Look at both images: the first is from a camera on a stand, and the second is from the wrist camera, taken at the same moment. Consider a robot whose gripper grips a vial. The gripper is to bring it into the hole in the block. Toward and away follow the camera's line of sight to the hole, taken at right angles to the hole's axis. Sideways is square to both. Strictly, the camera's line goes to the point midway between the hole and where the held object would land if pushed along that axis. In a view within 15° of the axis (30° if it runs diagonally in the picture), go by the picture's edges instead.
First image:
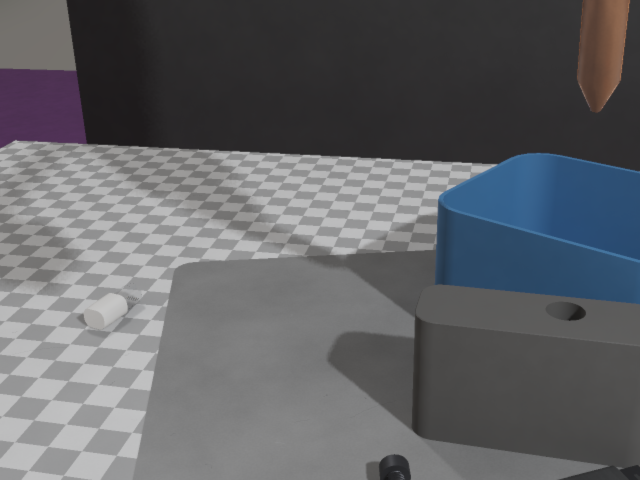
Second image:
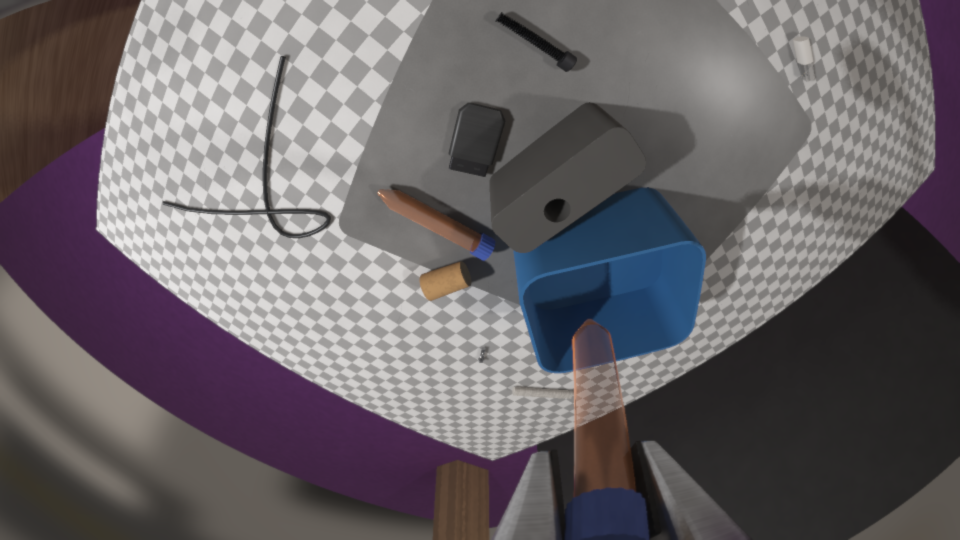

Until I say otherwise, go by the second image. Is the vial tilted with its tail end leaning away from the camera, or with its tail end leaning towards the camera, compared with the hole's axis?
Towards
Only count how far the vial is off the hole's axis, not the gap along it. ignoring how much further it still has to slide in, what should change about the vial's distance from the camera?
make it closer
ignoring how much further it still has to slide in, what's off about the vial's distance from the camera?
it's too far
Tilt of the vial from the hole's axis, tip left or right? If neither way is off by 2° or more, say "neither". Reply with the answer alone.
Right
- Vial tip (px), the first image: [595, 109]
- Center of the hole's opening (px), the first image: [565, 311]
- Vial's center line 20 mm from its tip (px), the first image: [600, 62]
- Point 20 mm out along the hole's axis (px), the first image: [570, 267]
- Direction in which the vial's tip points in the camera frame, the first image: [0.14, 0.73, 0.66]
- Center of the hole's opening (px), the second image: [557, 210]
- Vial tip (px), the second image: [589, 322]
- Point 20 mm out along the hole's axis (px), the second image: [563, 229]
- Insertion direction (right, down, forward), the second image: [0.00, -0.63, 0.78]
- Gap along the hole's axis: 85.0 mm
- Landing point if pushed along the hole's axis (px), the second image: [556, 216]
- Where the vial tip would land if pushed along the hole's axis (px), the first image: [572, 308]
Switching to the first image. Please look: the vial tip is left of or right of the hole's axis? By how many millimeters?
2.5 mm right
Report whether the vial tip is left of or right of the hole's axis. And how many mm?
2.5 mm right
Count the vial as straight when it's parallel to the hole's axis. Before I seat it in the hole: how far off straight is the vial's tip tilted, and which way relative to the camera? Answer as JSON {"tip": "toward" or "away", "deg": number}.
{"tip": "away", "deg": 19}
